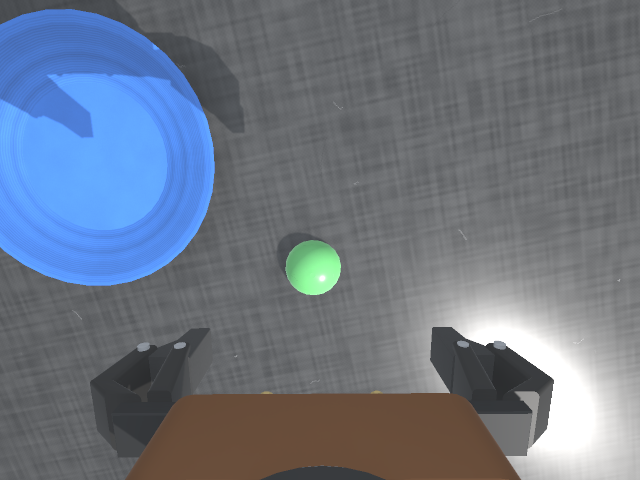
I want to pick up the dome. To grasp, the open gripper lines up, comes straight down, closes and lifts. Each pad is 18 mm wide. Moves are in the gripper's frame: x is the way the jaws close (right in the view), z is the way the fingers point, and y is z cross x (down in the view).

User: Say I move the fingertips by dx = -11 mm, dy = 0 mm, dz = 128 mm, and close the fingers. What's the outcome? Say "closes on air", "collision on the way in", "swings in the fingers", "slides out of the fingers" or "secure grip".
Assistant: slides out of the fingers

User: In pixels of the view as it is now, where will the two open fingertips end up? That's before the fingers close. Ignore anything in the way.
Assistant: (247, 270) and (369, 269)

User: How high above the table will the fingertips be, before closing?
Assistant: 17 mm
